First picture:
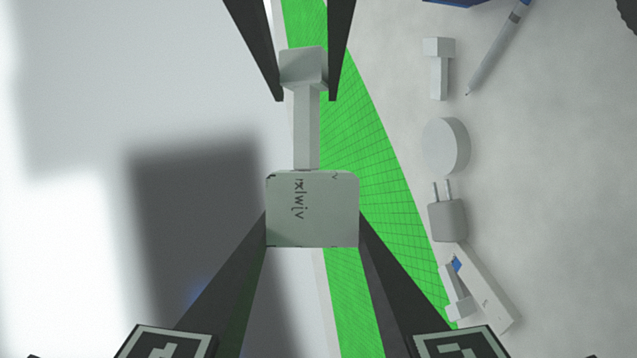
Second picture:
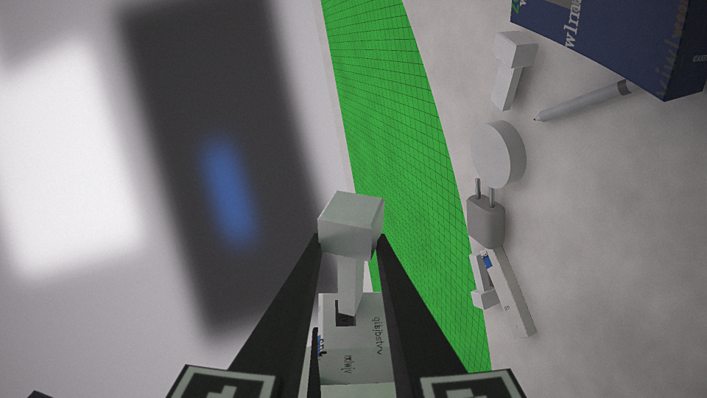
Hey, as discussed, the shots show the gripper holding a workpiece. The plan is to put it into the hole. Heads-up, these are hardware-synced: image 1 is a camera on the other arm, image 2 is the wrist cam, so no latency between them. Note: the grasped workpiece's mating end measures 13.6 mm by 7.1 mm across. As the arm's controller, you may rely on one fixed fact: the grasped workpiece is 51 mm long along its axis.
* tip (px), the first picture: (306, 170)
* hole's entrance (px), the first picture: (300, 170)
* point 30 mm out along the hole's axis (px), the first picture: (300, 98)
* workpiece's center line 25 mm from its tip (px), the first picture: (307, 111)
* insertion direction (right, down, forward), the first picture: [0.00, 1.00, 0.05]
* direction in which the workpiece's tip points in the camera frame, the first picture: [0.00, 1.00, 0.05]
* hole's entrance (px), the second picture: (345, 312)
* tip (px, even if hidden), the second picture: (350, 304)
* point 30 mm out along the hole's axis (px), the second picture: (345, 261)
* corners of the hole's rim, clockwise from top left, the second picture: (335, 299), (354, 299), (356, 326), (335, 326)
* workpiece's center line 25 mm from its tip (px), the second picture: (351, 262)
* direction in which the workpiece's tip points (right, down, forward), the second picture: [-0.01, 0.85, 0.53]
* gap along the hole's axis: 0.2 mm
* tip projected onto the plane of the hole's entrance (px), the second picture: (350, 304)
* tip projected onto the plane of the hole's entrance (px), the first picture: (306, 170)
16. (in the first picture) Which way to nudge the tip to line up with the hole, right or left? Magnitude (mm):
2.7 mm left
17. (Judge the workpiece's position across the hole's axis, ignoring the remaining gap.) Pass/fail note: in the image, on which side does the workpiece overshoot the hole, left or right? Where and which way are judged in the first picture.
Right
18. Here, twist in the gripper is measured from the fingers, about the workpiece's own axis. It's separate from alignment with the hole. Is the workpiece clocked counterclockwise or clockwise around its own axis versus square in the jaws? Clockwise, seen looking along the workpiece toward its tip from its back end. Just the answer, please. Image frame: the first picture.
clockwise
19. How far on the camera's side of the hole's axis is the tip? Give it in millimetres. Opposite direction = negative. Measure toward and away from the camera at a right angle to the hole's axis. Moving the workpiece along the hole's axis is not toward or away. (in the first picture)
-4.5
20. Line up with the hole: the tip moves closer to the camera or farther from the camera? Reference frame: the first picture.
closer
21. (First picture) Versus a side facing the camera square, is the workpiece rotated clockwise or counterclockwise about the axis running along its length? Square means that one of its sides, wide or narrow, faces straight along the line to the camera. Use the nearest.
clockwise
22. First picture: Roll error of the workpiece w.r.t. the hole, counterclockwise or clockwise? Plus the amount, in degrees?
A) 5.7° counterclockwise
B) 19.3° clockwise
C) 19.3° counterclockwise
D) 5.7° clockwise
B
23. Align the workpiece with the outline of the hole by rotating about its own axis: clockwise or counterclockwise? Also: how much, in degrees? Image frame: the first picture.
19.3° counterclockwise
